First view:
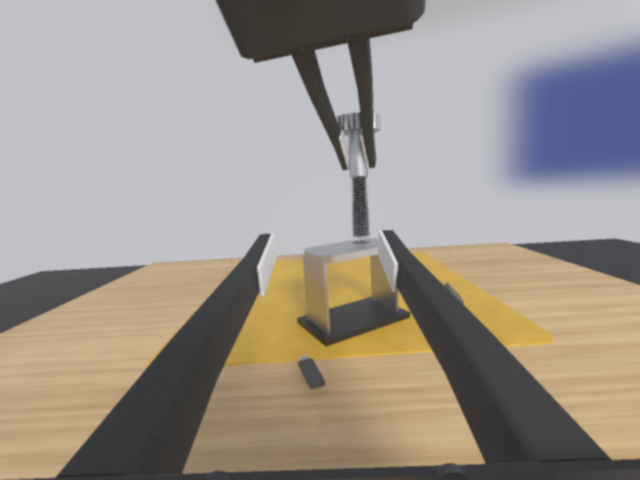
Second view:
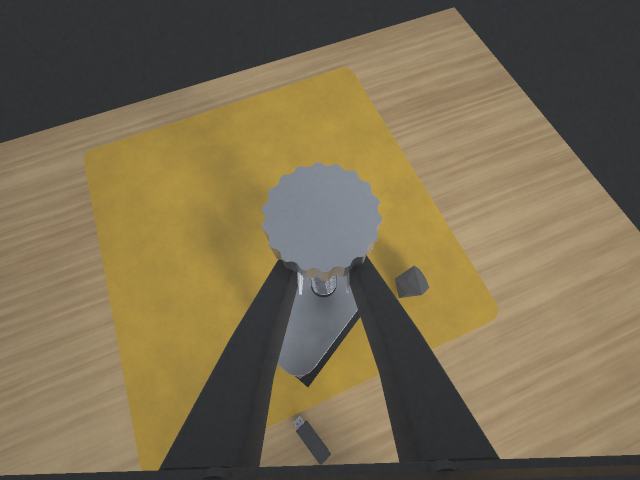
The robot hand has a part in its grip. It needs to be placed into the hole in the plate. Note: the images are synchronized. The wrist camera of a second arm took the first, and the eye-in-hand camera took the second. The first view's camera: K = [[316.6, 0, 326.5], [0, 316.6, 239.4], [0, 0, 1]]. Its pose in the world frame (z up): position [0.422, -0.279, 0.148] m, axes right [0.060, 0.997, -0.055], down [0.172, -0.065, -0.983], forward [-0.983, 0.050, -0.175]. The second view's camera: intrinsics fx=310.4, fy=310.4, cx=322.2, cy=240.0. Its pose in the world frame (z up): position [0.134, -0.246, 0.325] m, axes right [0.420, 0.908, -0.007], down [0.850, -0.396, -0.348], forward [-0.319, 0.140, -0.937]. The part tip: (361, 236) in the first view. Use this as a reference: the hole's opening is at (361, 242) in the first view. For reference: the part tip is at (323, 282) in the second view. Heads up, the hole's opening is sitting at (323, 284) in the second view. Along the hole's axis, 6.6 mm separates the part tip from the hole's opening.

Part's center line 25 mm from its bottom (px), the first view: (360, 213)
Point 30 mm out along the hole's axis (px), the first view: (360, 214)
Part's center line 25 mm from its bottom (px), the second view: (323, 274)
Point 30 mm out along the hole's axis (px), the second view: (323, 275)
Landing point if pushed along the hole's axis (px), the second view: (323, 284)
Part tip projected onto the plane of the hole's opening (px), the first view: (361, 242)
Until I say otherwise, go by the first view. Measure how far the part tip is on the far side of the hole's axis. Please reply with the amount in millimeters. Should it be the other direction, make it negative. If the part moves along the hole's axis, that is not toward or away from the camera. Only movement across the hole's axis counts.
-0.1
